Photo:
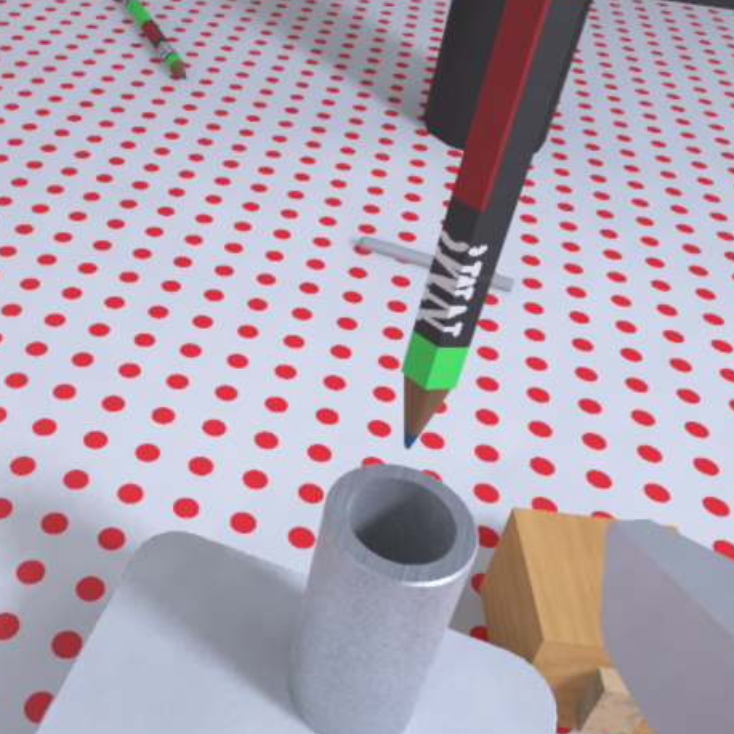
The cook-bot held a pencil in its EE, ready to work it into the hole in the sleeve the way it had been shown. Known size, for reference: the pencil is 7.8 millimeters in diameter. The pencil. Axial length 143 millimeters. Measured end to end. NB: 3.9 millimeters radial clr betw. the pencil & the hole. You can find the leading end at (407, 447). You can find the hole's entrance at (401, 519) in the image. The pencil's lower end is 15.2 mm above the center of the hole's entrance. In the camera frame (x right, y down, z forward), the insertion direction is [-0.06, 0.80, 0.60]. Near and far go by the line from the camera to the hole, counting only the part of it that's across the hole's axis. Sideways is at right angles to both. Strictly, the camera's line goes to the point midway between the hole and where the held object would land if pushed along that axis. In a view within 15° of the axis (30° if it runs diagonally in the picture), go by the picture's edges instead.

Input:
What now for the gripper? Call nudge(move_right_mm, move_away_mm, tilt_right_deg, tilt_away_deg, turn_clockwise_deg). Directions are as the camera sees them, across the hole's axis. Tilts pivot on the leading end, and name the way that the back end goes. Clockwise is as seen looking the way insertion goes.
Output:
nudge(2.0, 1.3, -1, -3, 0)

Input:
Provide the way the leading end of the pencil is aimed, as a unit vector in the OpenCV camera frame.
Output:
[-0.09, 0.82, 0.56]

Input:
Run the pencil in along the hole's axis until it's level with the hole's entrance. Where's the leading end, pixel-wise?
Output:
(385, 521)

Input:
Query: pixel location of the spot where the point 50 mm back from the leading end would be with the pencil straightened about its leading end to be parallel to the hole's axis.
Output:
(509, 98)

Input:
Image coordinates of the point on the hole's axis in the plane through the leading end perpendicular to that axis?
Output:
(424, 445)
